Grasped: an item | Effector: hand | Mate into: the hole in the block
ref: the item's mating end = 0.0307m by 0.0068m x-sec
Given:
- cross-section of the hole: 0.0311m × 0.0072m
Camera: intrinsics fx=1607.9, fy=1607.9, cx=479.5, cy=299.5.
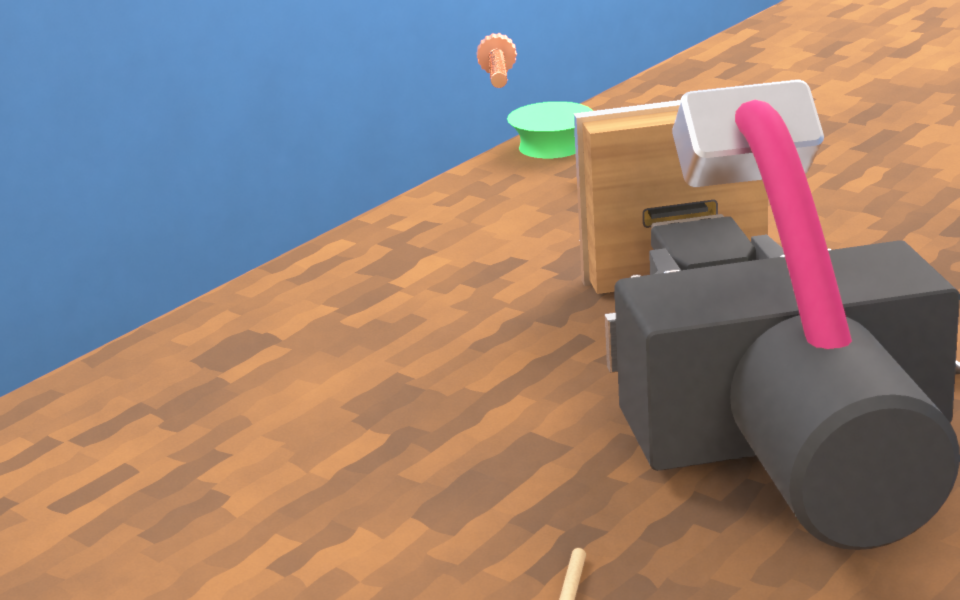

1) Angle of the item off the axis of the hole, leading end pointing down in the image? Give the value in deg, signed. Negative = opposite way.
-1.2
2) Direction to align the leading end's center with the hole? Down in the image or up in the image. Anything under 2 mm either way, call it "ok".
ok
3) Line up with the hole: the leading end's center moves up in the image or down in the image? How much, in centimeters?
Up, 0.12 cm
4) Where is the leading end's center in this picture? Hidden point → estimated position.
(687, 225)
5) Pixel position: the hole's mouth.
(680, 213)
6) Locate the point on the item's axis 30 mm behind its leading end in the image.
(708, 255)
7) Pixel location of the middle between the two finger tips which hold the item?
(708, 256)
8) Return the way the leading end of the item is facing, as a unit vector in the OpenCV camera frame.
[-0.16, -0.44, 0.88]
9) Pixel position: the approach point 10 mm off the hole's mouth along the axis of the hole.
(686, 222)
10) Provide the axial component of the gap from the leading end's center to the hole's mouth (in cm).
1.07 cm
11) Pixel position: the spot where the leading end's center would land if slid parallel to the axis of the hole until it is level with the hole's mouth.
(680, 216)
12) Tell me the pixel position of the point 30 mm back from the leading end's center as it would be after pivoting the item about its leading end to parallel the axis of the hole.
(708, 254)
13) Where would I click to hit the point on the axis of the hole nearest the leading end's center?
(687, 223)
